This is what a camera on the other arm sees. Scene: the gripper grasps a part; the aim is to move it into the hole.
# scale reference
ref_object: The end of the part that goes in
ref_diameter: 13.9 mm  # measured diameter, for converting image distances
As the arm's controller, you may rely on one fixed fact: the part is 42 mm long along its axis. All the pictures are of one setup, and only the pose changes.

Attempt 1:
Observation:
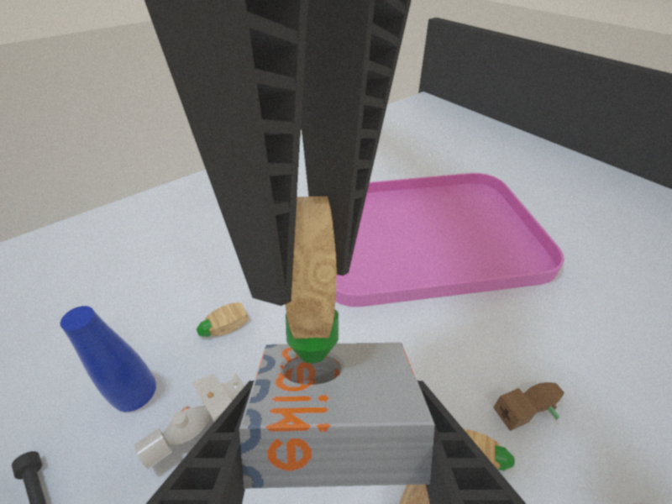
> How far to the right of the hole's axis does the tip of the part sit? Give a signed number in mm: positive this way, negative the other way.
0.2
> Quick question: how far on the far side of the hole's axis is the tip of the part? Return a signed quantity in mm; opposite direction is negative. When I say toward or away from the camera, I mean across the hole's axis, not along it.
0.0
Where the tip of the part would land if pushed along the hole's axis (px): (313, 365)

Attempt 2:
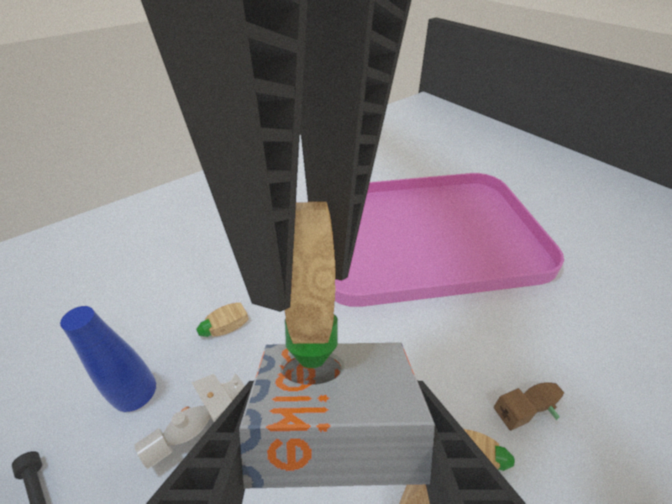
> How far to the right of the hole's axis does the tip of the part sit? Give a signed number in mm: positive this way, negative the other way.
0.0
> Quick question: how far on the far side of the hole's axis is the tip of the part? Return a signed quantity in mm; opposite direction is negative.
0.0
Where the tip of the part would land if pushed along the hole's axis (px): (312, 365)

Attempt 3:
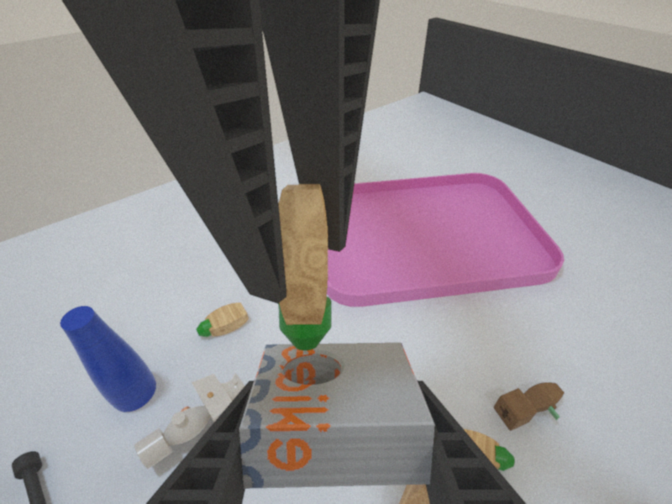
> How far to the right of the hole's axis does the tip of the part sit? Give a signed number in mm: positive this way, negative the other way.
-1.5
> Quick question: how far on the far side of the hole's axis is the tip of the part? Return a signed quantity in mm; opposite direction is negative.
1.4
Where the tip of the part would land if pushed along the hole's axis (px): (306, 363)

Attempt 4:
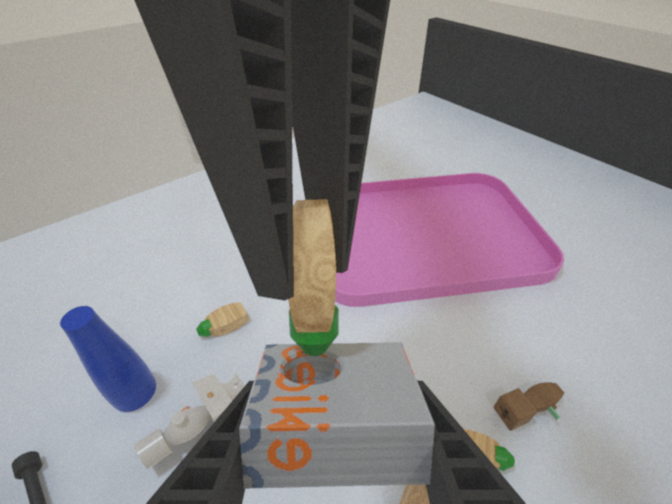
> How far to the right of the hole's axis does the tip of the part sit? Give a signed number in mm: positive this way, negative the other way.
0.8
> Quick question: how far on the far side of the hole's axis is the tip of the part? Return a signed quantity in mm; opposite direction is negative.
6.6
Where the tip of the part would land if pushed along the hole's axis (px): (314, 353)
